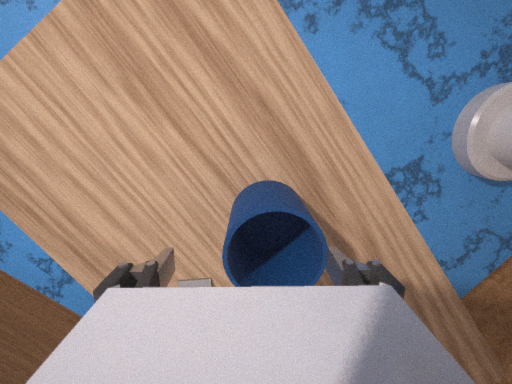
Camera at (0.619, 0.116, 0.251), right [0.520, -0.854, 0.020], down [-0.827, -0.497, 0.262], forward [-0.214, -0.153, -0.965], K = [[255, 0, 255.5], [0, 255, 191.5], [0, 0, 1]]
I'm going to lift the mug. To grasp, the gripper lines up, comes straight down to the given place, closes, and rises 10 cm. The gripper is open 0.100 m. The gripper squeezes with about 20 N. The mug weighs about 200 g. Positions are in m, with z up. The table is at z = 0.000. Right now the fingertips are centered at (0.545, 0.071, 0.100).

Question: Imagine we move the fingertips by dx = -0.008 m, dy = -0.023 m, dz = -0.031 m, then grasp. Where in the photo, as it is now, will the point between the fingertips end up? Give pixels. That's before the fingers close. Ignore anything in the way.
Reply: (270, 259)

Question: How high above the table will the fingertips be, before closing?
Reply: 0.069 m

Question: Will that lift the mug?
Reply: Yes.
